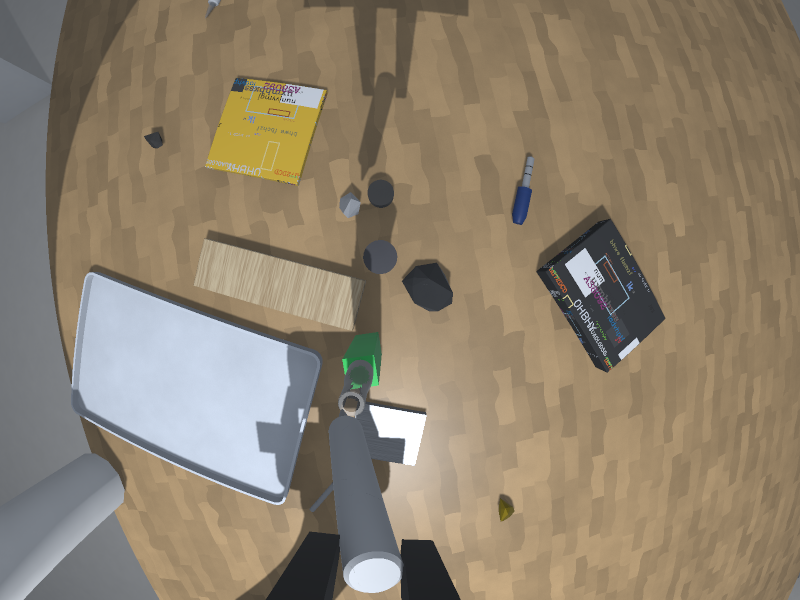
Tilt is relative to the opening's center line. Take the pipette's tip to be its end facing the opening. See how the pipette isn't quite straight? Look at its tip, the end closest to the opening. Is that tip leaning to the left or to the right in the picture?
Left
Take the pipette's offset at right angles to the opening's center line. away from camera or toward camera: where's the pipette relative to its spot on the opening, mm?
toward camera, 4.4 mm
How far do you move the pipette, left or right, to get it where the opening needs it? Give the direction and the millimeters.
2.8 mm right
